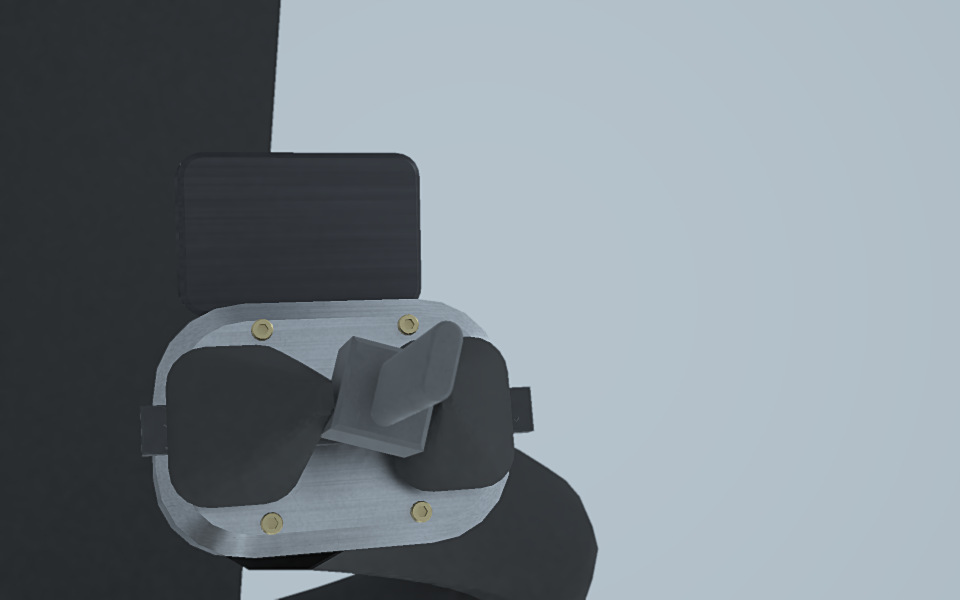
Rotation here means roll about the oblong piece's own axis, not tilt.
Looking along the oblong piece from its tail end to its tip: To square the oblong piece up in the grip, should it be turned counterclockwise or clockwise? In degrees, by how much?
17° clockwise
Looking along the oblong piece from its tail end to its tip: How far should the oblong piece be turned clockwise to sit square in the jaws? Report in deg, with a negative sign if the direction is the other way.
17
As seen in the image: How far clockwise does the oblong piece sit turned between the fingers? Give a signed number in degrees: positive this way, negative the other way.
17
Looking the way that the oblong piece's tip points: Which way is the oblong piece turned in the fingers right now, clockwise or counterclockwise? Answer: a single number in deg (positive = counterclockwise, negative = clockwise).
17
